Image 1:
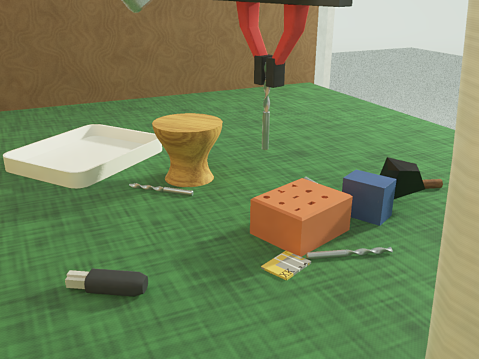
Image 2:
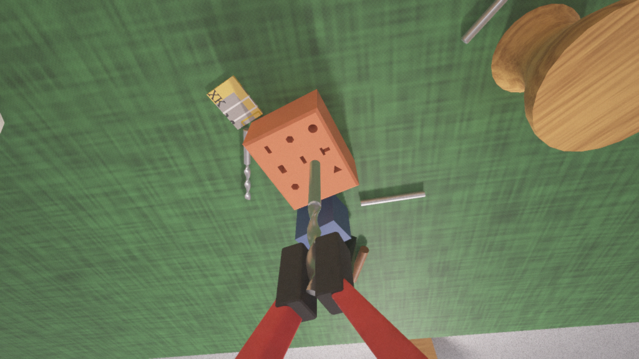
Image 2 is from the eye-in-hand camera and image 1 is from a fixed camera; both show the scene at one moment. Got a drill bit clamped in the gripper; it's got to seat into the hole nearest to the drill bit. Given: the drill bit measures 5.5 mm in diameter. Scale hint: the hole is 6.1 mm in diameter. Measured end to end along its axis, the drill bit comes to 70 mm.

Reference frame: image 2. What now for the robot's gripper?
Move the drill bit 1.5 mm left and 1.9 mm away from the camera. Then push it straight in.
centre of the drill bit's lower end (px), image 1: [265, 149]
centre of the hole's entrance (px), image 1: [266, 197]
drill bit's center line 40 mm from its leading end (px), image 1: [266, 100]
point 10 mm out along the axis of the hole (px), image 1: [266, 186]
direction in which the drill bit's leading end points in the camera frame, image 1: [-0.01, 0.93, 0.38]
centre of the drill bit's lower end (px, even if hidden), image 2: [314, 163]
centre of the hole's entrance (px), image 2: [312, 128]
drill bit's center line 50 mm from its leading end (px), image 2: [314, 241]
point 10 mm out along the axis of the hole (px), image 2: [312, 136]
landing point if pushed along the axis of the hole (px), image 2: [315, 125]
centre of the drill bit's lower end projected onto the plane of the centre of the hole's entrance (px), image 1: [263, 196]
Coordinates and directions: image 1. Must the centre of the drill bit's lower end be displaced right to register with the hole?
yes
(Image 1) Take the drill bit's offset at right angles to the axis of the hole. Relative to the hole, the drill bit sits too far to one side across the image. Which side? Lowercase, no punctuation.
left
